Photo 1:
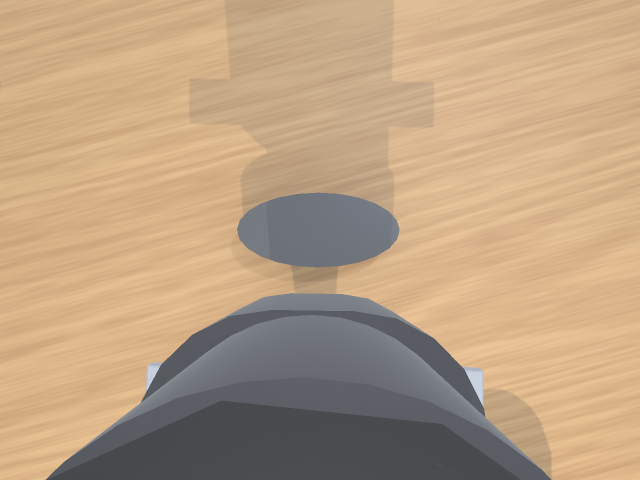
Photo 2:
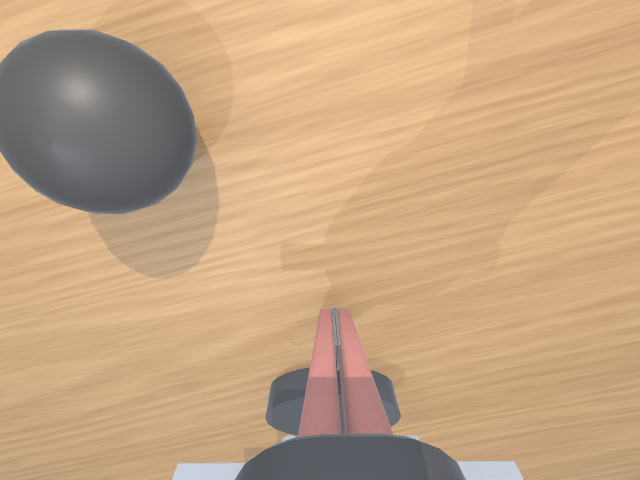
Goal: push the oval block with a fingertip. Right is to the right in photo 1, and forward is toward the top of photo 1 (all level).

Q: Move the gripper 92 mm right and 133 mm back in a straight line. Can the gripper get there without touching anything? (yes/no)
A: no
